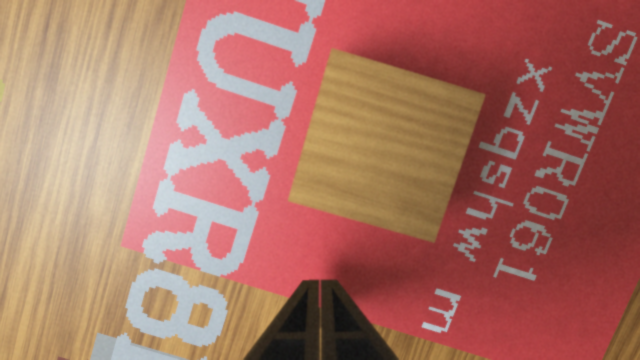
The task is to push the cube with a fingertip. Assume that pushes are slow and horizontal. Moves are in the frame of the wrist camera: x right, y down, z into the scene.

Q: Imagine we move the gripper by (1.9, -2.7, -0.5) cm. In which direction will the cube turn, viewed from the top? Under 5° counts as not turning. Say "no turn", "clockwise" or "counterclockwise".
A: counterclockwise

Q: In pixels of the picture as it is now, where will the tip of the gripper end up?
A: (401, 196)

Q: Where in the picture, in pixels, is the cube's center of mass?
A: (375, 140)

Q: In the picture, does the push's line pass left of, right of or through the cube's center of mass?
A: Right of it
